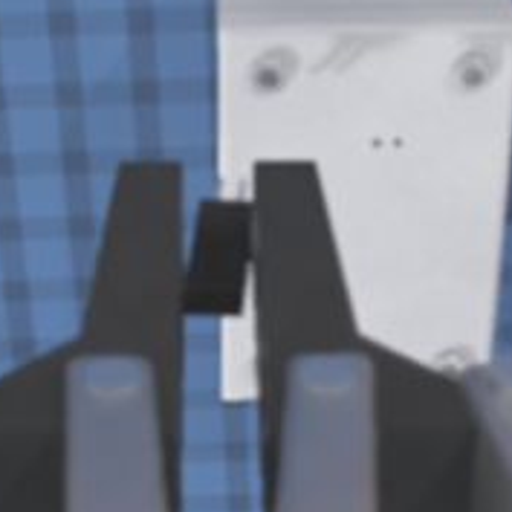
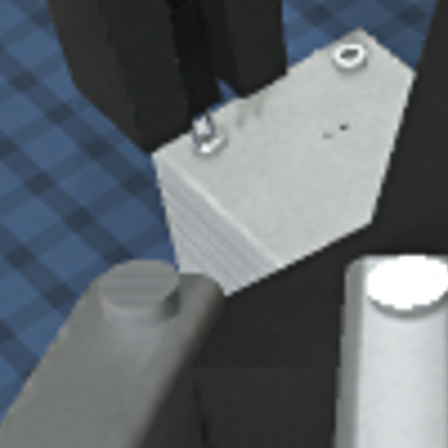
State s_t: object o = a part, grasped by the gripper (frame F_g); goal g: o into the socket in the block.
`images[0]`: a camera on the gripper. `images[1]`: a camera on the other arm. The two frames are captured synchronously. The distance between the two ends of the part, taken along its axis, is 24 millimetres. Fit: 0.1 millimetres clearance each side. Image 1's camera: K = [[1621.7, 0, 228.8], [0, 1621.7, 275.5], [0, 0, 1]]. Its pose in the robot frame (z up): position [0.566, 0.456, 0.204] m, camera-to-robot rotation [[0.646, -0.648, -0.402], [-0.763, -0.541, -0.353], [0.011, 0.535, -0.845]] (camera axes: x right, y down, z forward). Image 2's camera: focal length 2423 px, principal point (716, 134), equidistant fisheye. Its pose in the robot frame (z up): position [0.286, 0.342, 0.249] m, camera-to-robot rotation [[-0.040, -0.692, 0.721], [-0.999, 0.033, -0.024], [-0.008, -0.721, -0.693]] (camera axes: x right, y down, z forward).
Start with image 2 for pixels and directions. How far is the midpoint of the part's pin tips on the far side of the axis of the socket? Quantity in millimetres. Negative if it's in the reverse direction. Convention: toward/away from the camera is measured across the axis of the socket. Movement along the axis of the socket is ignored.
-8.2
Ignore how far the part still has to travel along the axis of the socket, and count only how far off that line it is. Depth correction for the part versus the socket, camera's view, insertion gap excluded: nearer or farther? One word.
farther
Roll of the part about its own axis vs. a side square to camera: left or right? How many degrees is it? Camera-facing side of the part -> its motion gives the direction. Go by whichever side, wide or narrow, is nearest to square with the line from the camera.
Can't tell exactly from this view: probably between 27 deg left and 29 deg right. A closer look or another angle would help.
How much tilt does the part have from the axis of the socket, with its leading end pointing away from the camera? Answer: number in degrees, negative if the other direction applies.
4
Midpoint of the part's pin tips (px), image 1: (232, 181)
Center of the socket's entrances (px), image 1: (387, 143)
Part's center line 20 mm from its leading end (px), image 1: (217, 280)
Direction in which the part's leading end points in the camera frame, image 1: [0.08, -0.55, 0.83]
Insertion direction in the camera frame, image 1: [-0.01, -0.54, 0.84]
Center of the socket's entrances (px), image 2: (336, 129)
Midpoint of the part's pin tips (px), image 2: (207, 142)
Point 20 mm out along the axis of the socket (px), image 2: (317, 12)
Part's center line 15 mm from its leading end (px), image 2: (180, 58)
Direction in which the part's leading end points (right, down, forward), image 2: [0.06, 0.66, 0.75]
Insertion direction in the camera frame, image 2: [0.01, 0.72, 0.69]
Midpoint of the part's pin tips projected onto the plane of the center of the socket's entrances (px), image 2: (218, 196)
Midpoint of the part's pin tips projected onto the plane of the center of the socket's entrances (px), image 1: (231, 141)
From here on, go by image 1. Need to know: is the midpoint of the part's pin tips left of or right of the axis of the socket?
Left
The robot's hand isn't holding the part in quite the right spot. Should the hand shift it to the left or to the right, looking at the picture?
It should shift it to the right.
